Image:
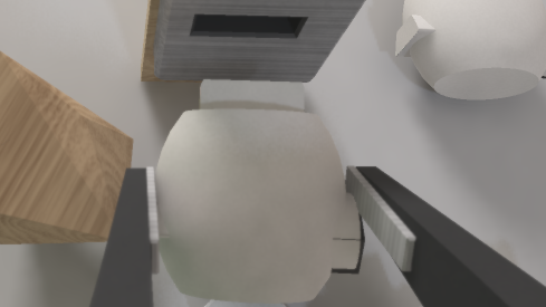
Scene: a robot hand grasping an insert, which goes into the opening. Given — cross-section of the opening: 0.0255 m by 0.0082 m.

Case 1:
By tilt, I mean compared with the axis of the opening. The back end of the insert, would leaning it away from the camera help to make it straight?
No
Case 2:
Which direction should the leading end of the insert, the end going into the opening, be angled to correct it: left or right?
left
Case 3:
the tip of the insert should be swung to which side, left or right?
left
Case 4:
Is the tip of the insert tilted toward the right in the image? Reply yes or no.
yes
